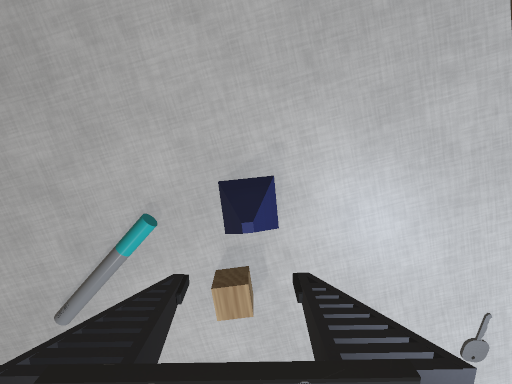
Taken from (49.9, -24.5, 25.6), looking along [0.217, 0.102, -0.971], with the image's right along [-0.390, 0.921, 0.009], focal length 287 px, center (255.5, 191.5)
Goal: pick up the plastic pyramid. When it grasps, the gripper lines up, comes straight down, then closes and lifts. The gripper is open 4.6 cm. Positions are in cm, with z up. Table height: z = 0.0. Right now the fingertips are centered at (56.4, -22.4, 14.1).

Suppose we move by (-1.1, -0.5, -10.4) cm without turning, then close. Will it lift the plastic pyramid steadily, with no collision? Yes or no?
No

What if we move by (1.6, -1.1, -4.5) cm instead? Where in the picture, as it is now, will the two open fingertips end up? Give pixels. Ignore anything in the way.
(180, 254) and (256, 253)

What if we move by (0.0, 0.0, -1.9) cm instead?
(197, 258) and (287, 257)

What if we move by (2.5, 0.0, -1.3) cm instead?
(178, 305) and (268, 304)

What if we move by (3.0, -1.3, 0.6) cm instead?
(135, 332) and (239, 331)

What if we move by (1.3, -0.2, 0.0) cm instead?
(176, 300) and (277, 299)

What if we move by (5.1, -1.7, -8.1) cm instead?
(168, 269) and (229, 268)

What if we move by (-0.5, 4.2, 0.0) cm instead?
(278, 301) and (379, 300)

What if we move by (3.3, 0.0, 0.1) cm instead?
(164, 339) and (263, 338)
